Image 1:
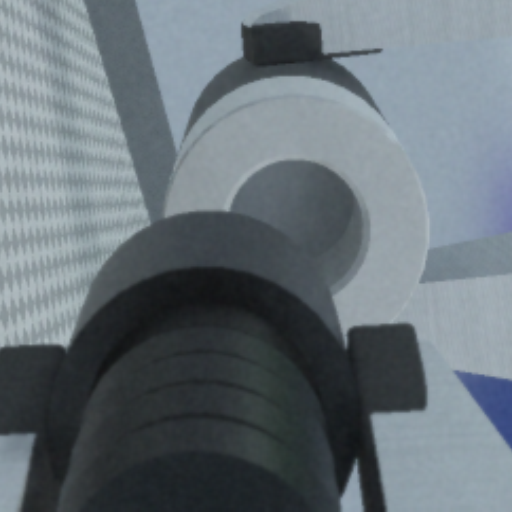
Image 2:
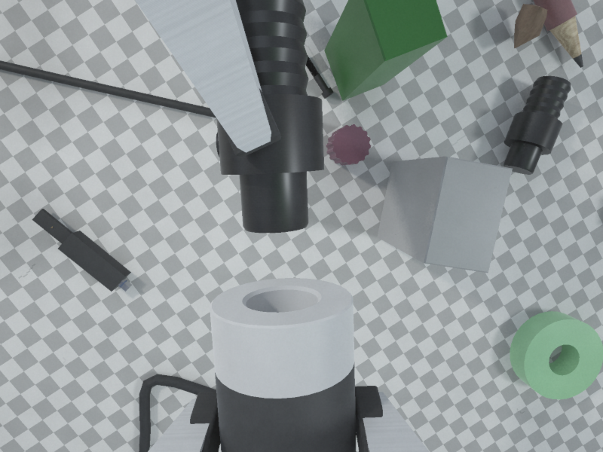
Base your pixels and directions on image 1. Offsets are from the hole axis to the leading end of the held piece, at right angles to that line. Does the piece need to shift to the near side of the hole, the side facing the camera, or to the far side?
near
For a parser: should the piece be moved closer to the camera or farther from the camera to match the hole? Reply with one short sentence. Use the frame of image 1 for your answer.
It should be moved closer to the camera.
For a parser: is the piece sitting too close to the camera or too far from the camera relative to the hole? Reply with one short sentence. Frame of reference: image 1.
It is too far from the camera.
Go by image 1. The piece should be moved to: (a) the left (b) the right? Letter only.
b
